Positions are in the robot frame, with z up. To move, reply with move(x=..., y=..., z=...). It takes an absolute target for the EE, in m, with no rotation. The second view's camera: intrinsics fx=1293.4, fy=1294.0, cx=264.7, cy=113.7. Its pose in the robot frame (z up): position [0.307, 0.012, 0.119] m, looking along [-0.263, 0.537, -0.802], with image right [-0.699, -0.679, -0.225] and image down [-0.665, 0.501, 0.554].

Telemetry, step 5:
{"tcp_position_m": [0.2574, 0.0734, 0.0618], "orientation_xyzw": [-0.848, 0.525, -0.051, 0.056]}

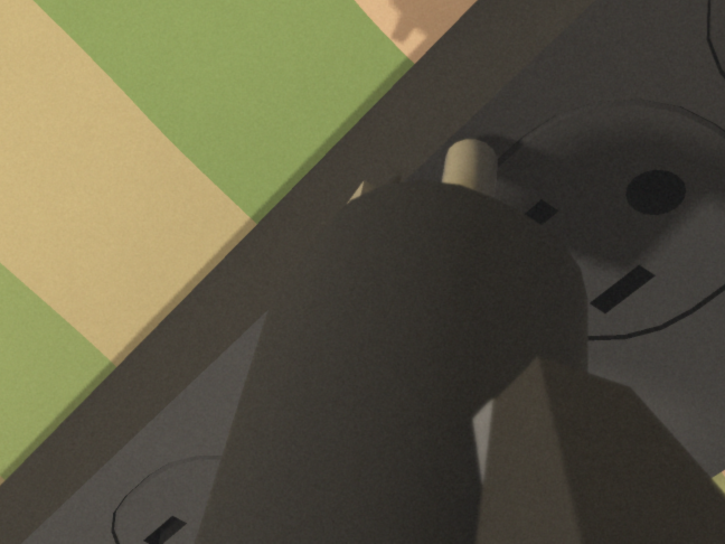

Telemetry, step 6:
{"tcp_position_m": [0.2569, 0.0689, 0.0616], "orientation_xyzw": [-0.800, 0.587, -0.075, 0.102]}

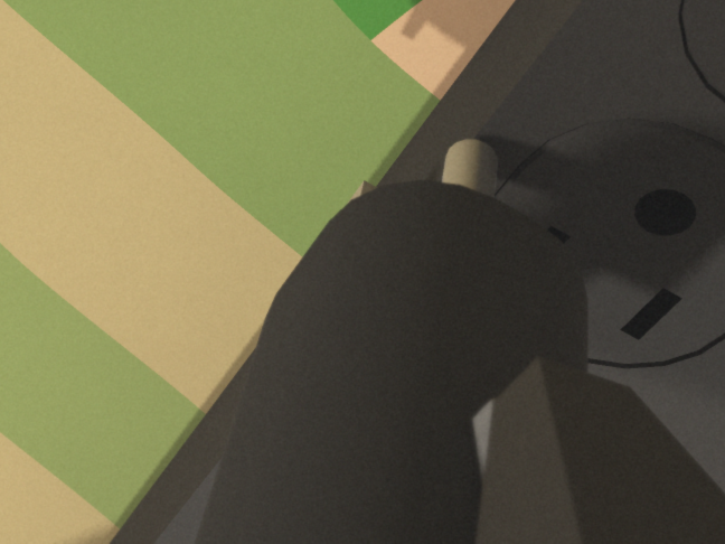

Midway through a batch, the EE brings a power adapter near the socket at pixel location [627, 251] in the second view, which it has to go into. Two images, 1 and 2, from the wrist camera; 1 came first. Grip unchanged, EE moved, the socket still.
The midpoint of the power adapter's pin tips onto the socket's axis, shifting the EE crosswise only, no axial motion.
move(x=0.2410, y=0.0593, z=0.0616)
